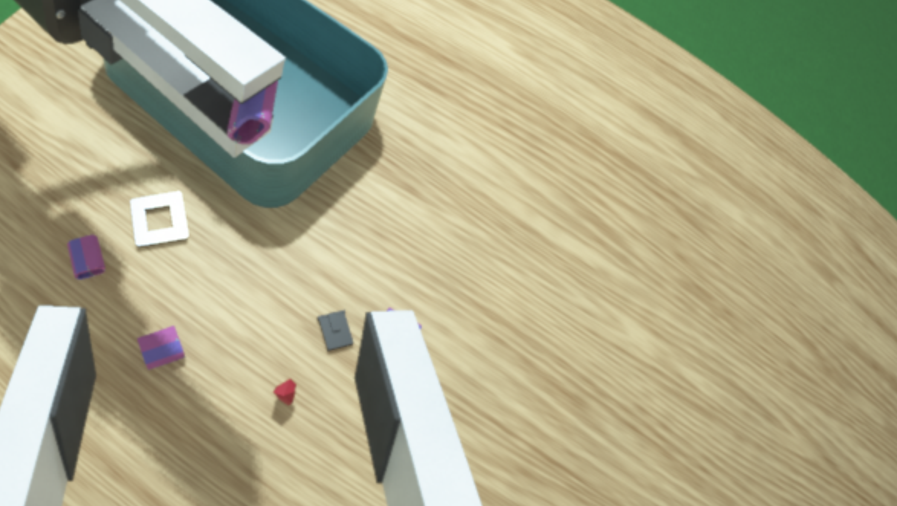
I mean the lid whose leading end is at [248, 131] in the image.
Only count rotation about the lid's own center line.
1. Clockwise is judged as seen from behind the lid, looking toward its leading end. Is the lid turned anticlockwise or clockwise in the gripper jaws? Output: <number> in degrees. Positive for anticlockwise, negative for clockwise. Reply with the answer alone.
23.6
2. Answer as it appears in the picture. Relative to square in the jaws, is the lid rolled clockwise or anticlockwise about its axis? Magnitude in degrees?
Clockwise, 23.6°
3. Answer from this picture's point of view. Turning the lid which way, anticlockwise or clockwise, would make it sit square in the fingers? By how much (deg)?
Anticlockwise, 23.6°
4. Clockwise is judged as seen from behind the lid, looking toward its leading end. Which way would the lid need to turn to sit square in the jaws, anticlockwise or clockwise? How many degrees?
Clockwise, 23.6°
